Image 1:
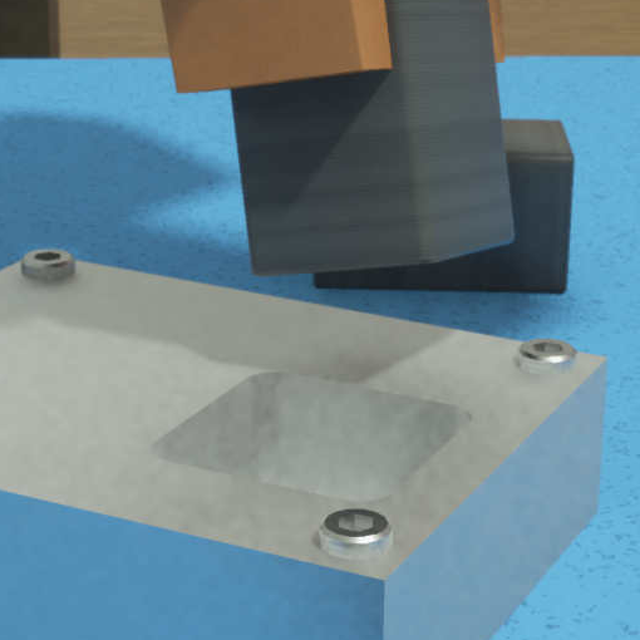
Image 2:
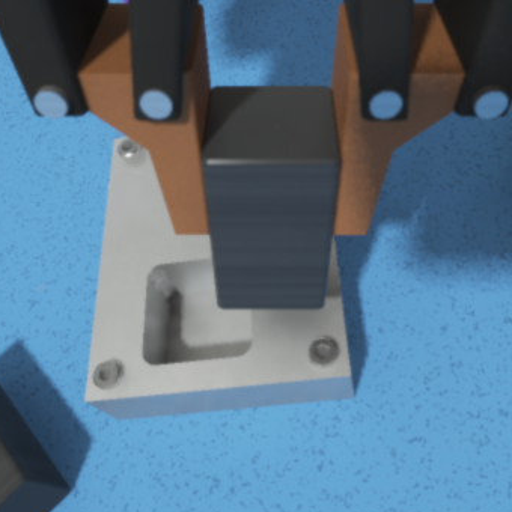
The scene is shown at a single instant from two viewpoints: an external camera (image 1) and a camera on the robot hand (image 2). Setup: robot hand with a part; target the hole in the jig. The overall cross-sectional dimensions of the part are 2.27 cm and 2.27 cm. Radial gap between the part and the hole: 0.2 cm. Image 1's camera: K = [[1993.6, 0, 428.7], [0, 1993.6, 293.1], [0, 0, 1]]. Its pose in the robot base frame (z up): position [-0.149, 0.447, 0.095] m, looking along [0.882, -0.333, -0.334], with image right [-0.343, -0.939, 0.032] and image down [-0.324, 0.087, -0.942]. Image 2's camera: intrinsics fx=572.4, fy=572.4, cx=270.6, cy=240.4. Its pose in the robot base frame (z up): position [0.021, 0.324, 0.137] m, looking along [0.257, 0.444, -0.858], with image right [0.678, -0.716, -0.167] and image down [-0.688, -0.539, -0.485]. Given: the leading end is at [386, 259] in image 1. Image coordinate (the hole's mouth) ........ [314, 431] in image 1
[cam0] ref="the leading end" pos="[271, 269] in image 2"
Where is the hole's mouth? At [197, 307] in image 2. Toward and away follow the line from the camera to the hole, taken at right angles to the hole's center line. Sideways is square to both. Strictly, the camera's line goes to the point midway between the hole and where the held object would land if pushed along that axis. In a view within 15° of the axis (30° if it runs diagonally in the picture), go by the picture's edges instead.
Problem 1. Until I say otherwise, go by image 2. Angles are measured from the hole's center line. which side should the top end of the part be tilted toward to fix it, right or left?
left
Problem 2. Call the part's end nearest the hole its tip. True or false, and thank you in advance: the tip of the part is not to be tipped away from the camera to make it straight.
False
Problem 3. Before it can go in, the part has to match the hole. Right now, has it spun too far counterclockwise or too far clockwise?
clockwise
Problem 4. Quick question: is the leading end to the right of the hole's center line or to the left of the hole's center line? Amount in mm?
Right, 19.3 mm
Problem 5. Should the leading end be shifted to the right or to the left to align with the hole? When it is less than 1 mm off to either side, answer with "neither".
Left
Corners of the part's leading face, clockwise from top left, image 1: [252, 277], [346, 255], [514, 242], [431, 263]
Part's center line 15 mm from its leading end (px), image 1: [371, 125]
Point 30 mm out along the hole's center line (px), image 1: [318, 153]
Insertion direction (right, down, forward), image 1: [-0.03, 0.94, 0.33]
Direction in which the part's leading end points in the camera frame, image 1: [0.11, 0.99, 0.08]
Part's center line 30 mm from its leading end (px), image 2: [271, 163]
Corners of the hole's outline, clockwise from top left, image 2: [147, 266], [249, 253], [252, 355], [141, 366]
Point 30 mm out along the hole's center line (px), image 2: [155, 250]
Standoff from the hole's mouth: 12.6 mm
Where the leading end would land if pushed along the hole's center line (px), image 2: [279, 292]
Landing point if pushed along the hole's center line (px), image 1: [383, 364]
